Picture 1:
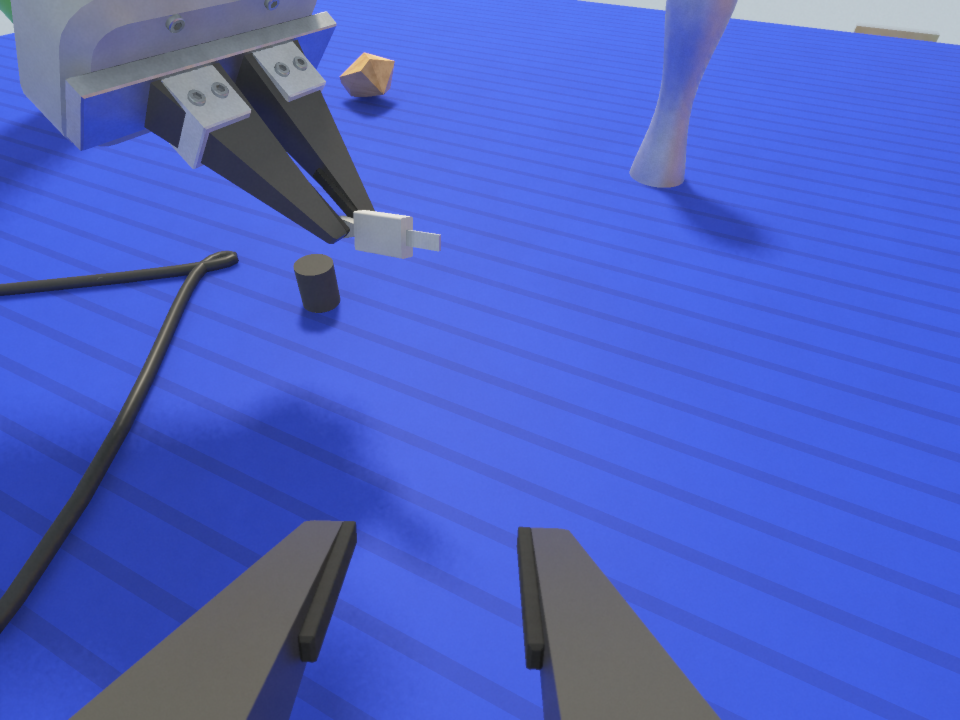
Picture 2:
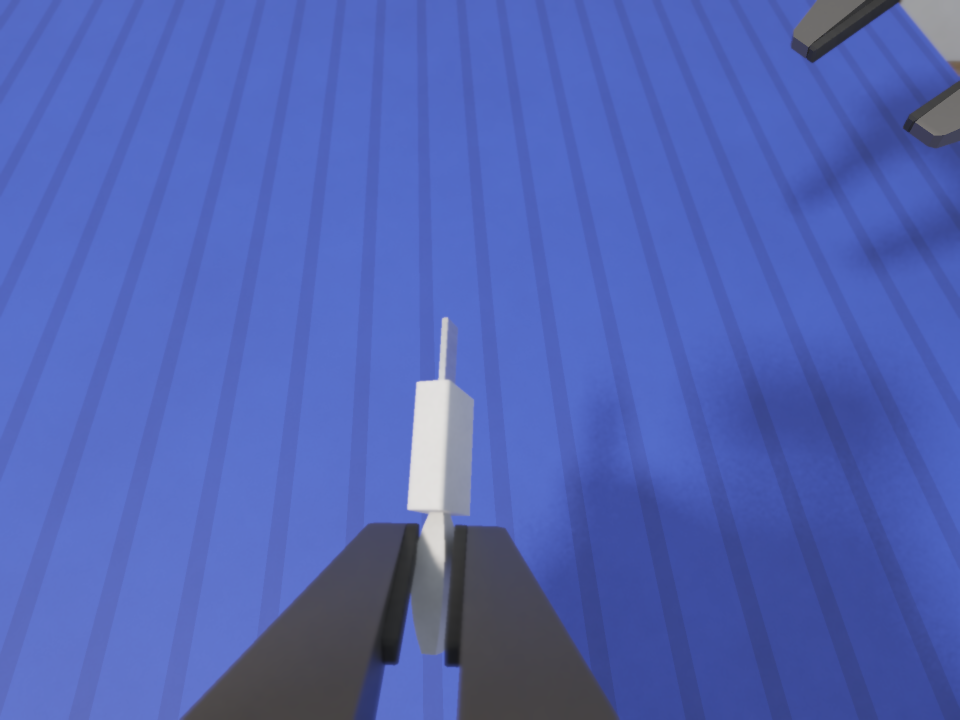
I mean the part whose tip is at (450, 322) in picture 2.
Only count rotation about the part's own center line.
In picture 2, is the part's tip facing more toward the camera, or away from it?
Away

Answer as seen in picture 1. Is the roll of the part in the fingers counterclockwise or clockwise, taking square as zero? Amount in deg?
Clockwise, 19°

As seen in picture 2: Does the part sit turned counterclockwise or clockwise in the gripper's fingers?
Counterclockwise

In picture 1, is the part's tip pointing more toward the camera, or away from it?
Toward
